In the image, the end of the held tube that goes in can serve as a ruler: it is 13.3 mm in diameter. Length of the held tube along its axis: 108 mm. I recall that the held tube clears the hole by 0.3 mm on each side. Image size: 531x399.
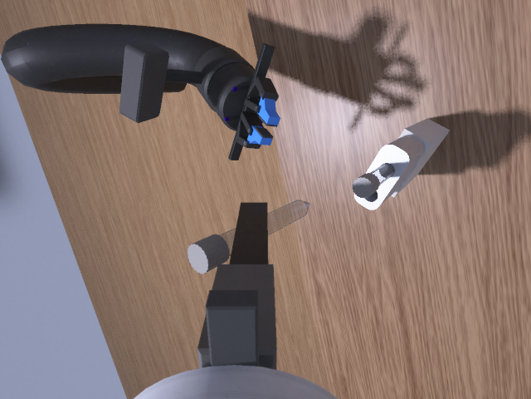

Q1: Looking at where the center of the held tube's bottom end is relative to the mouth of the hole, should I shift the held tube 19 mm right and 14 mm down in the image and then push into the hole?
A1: No. Swing the held tube's back end 2° right and 2° down in the image, pivoting on its tip. Then make that move, and guide it straight in.
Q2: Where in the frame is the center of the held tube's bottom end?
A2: (308, 204)
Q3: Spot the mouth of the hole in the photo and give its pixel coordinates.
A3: (370, 195)
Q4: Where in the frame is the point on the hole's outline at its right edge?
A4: (377, 196)
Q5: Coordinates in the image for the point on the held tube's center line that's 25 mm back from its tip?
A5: (289, 213)
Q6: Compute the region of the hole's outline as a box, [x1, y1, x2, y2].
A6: [363, 187, 377, 202]
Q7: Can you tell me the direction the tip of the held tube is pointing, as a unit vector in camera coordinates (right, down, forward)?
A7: [0.63, -0.25, 0.74]
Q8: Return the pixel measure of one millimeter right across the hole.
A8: 1.1
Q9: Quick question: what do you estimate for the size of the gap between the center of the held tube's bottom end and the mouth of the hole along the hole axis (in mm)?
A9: 87 mm
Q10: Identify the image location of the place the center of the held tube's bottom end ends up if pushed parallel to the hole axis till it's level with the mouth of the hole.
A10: (353, 177)
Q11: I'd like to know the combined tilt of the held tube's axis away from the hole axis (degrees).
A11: 3°
